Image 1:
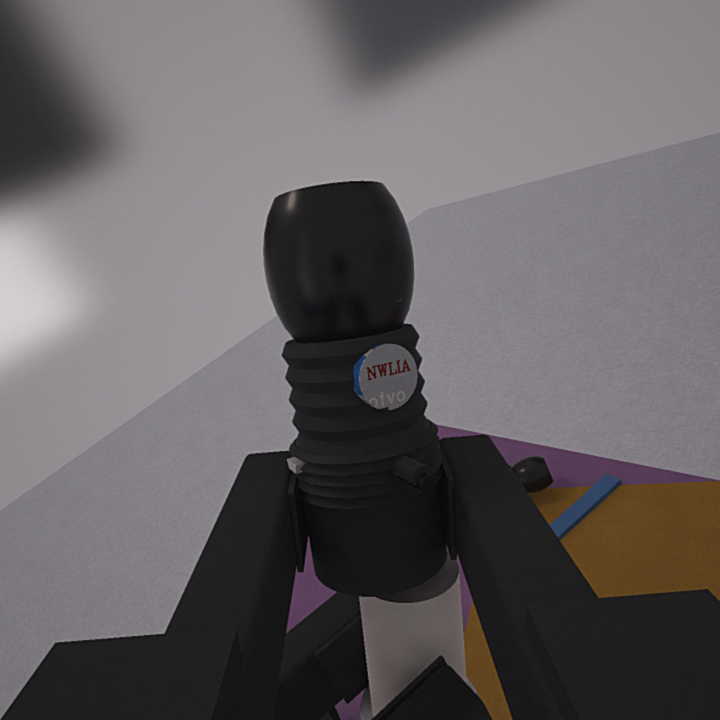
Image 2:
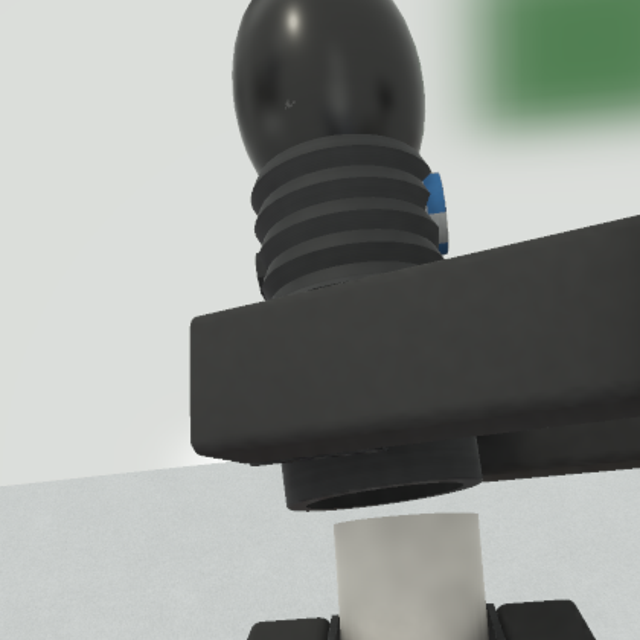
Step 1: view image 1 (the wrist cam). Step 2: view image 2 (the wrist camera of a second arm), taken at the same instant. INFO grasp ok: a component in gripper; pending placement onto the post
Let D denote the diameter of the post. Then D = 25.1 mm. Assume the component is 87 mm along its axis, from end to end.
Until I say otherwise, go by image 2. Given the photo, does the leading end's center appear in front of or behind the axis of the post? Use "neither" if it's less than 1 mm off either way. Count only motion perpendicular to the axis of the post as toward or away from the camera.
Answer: in front

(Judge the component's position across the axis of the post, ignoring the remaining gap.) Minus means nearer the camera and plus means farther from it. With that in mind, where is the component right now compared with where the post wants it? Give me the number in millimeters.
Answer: -5 mm

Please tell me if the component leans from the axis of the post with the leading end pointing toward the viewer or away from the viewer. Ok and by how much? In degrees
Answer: 0 deg

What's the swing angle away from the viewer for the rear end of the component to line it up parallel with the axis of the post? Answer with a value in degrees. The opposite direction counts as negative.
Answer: 0

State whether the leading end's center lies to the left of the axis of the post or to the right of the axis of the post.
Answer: left
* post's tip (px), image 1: [407, 569]
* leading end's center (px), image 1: [380, 556]
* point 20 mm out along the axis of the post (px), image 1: [400, 494]
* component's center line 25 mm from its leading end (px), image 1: [366, 460]
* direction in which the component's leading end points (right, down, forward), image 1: [0.14, 0.98, 0.15]
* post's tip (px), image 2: [405, 520]
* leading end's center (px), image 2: [385, 496]
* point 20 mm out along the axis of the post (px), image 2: [397, 406]
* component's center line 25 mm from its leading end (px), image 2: [365, 351]
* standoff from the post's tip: 4 mm
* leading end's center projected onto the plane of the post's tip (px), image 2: [387, 519]
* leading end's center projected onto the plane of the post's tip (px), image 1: [381, 570]

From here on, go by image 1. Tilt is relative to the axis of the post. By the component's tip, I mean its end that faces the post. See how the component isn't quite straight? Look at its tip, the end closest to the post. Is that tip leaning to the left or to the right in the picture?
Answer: Right

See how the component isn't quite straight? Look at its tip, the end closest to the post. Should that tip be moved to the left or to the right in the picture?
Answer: Left

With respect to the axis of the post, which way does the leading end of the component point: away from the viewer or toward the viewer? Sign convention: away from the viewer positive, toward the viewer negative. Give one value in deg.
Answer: -3

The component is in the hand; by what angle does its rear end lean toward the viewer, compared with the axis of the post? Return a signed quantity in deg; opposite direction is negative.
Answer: -3
